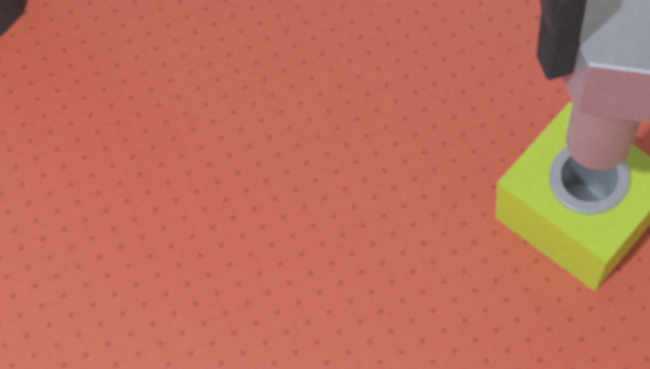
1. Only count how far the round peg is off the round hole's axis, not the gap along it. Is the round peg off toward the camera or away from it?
toward
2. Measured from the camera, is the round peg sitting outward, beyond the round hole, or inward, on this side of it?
Inward
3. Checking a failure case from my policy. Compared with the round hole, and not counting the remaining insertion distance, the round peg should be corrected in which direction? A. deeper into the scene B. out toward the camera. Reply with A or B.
A
